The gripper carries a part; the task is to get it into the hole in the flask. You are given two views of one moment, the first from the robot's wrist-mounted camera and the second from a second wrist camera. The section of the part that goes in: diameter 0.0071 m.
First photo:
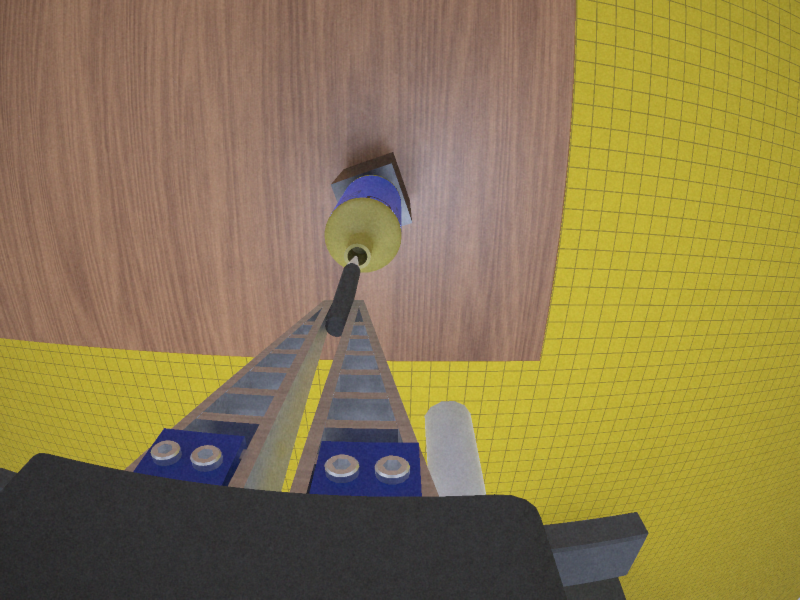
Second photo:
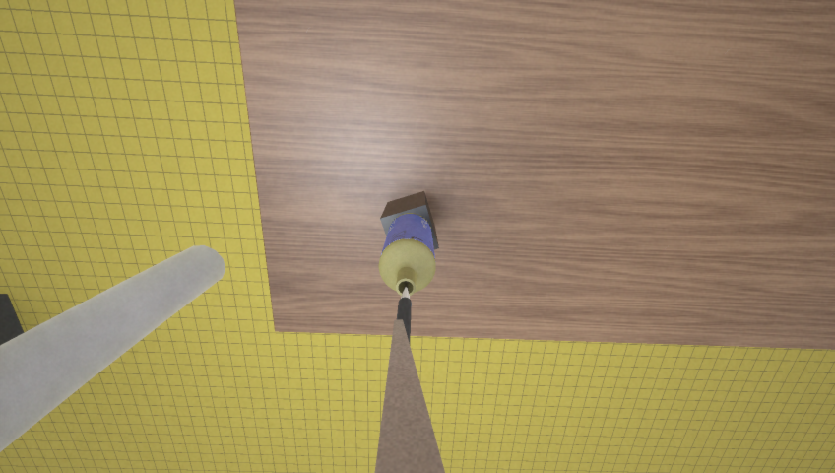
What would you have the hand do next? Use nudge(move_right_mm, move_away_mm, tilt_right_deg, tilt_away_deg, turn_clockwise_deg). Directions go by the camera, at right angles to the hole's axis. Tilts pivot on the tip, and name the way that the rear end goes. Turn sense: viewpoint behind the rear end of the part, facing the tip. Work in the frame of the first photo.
nudge(0.6, 0.1, 0, 0, 0)
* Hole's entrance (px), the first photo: (357, 256)
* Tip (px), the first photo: (355, 257)
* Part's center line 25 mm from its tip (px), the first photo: (350, 276)
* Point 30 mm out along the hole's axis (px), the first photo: (351, 280)
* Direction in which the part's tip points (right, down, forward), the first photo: [0.01, -0.41, 0.91]
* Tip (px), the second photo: (406, 288)
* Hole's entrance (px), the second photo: (405, 287)
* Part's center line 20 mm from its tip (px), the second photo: (404, 304)
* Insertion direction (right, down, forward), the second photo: [-0.01, -0.33, 0.95]
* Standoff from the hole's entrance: 2 mm
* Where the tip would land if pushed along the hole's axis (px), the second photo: (406, 286)
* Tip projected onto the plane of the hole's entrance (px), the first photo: (356, 255)
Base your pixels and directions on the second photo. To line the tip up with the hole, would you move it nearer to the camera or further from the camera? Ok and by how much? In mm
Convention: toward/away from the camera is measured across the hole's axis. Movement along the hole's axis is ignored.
1 mm further
